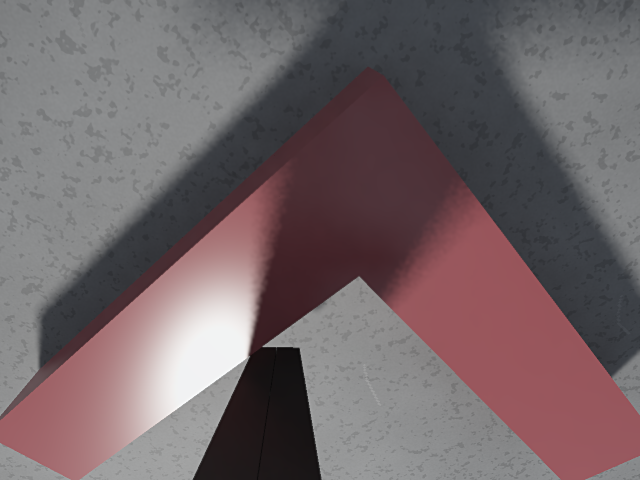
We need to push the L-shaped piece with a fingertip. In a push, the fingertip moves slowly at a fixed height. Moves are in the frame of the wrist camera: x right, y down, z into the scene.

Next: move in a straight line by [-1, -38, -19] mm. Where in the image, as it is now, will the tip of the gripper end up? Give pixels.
[263, 228]

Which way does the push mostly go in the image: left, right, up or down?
up

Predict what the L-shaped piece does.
It slides, and turns clockwise by about 20° (seen from above).
